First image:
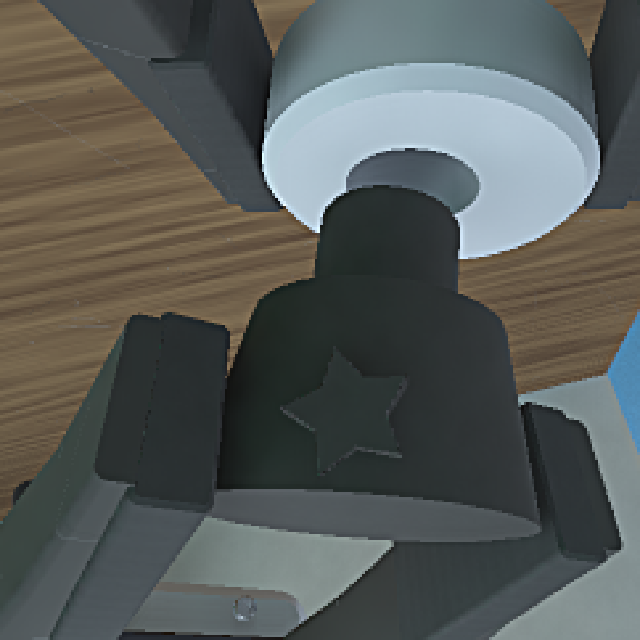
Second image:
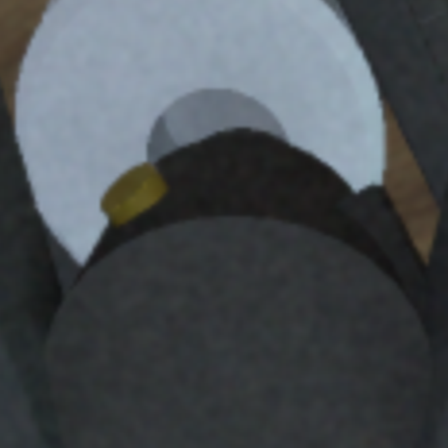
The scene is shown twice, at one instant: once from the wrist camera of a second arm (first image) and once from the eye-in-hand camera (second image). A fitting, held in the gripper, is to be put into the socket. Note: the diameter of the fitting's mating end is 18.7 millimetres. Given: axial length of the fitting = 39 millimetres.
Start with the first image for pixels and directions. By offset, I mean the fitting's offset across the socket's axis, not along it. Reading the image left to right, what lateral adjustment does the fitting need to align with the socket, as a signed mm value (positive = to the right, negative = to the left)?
+2.8 mm
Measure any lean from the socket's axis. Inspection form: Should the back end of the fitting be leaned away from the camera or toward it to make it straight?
The back end should be leaned 2° away from the camera.
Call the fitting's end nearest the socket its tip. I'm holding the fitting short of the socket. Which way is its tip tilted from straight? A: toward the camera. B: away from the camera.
B
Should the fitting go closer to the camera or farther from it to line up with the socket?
Farther
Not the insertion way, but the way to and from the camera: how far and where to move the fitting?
2.3 mm farther from the camera
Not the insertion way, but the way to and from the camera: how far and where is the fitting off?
2.3 mm too close to the camera
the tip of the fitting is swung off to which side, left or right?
right
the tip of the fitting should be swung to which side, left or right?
left
